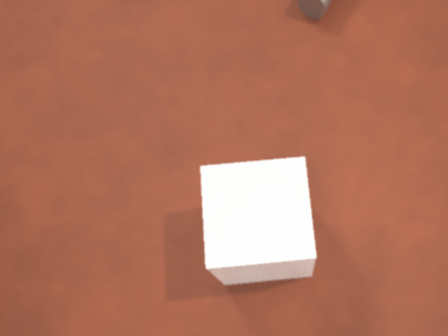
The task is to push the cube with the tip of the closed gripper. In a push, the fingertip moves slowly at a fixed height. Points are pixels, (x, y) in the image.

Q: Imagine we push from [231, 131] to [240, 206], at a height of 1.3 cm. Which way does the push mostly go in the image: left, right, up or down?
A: down

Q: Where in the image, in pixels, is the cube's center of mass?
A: [261, 226]

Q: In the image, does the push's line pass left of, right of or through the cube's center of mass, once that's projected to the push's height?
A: Left of it

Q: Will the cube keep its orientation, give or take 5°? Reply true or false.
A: false
